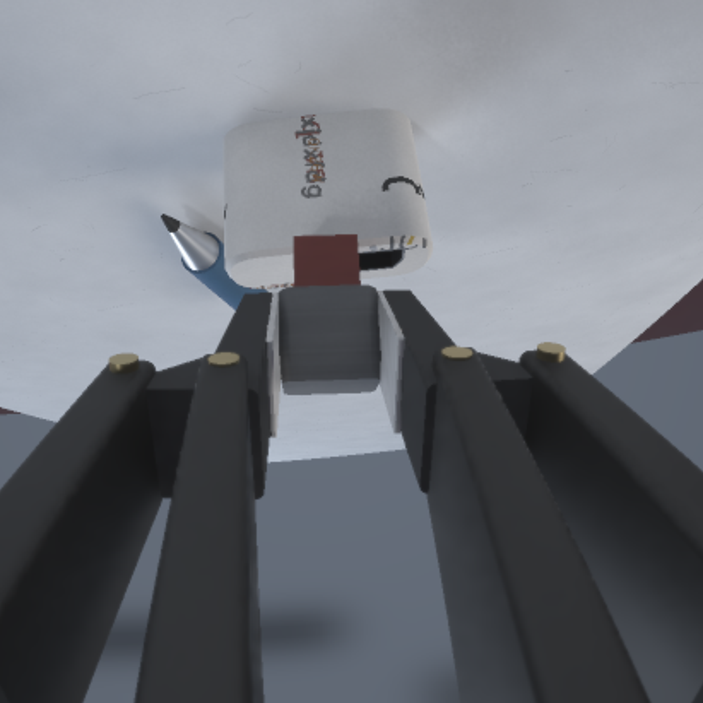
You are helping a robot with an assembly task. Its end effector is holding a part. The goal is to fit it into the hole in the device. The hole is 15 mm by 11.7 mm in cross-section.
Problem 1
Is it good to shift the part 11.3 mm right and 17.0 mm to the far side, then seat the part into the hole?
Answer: Not yet. Tilt the part's tail end 2.5° right, pivoting on its tip. Twist it 4.9° counterclockwise, as seen from its tail end. Then make that move, and guide it straight in.

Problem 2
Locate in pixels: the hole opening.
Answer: [372, 260]

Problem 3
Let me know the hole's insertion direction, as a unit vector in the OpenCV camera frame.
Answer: [-0.07, -0.93, 0.35]

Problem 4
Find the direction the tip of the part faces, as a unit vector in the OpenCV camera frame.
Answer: [-0.03, -0.93, 0.36]

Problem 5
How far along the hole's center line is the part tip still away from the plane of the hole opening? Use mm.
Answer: 1.7 mm

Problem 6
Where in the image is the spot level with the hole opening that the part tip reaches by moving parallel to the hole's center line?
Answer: [324, 238]

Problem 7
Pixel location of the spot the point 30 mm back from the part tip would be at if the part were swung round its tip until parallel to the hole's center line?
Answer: [336, 371]

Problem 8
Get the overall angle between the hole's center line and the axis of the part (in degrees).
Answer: 2.7°

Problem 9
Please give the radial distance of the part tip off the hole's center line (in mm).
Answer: 20.4 mm
